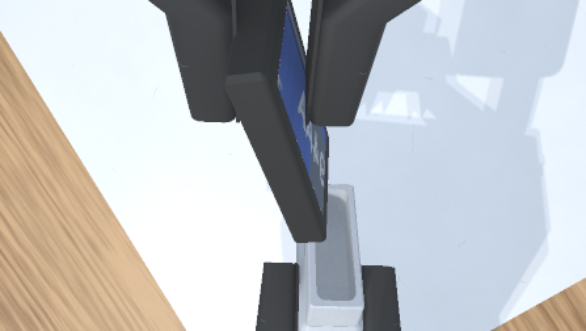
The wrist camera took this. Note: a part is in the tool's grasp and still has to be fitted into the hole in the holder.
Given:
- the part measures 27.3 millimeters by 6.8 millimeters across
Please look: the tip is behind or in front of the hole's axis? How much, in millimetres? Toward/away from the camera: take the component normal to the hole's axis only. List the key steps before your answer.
Tip at [313, 187], hole at [333, 240]
Gap along the axis ≈ 18.4 mm
Pushed straight in, it lands at [307, 230]
Its miss has a component of 4.6 px away from the viewer
Scale that way ≈ 3.67 px/mm
Offset = 4.6 / 3.67 = 1.3 mm
Answer: 1.3 mm behind

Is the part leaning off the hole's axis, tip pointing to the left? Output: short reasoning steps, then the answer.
Tip at [313, 187]
30 mm back along its center line: [281, 94]
If it were straight, that would be at [327, 92]
The difference has a component of 44.8 px to the left
At about 5.57 px/mm, that's 44.8 / 5.57 = 8.0 mm
Its tail end leans asin(8.0 / 30) = 15° that way, so its tip points to the right
Answer: No

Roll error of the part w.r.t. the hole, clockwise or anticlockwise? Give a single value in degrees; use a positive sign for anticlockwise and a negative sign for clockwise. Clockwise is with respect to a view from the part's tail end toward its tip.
-4

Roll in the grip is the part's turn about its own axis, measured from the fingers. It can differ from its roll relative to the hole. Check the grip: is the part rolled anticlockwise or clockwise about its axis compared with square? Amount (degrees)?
4 degrees clockwise

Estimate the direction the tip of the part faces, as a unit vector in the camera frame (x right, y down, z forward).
[0.22, 0.67, 0.71]

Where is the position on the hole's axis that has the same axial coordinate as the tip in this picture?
[342, 198]
